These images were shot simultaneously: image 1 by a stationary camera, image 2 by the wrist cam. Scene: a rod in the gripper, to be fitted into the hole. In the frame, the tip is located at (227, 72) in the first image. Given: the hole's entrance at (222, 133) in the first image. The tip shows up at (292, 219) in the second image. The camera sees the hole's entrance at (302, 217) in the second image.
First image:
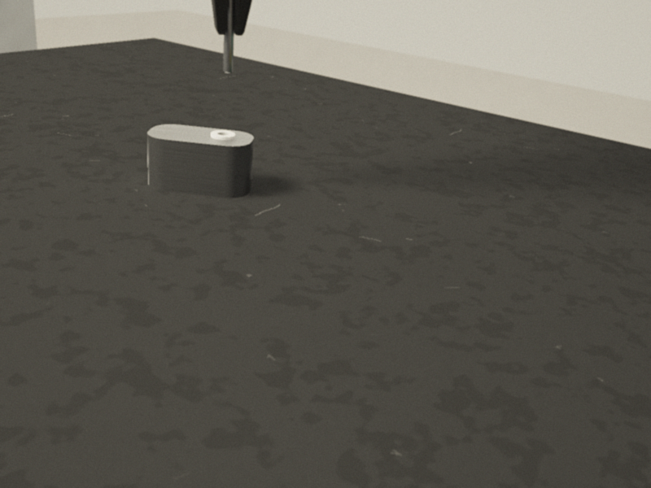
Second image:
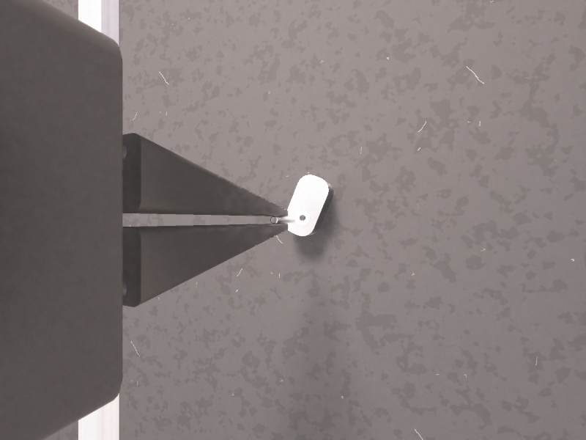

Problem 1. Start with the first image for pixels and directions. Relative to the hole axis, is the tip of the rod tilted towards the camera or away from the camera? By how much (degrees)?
0°
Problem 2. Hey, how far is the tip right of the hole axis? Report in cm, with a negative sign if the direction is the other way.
0.14
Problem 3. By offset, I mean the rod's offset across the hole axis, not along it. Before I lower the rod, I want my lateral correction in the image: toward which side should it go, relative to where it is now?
The left.
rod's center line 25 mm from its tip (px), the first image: (229, 12)
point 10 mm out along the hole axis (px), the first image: (223, 111)
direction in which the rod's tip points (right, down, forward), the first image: [-0.09, 0.91, 0.41]
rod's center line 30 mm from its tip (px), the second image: (277, 219)
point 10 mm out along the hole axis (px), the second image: (298, 217)
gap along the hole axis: 2.73 cm
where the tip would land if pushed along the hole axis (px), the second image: (303, 219)
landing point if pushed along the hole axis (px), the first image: (226, 133)
